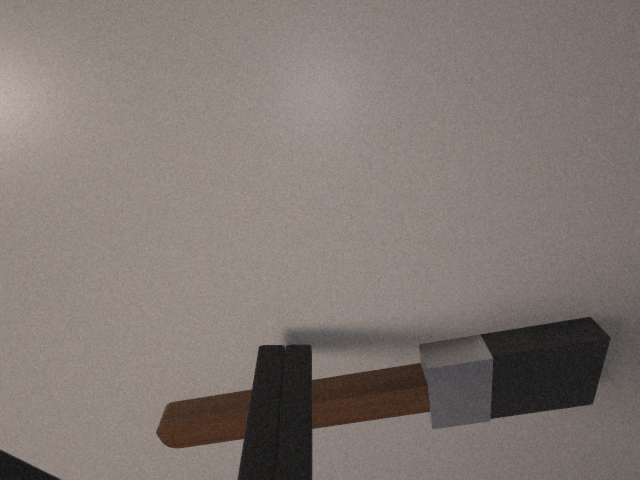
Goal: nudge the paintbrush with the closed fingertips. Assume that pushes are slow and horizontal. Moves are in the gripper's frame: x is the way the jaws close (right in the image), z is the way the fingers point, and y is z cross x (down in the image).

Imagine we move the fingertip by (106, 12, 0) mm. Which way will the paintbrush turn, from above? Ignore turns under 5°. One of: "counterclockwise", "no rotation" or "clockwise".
clockwise
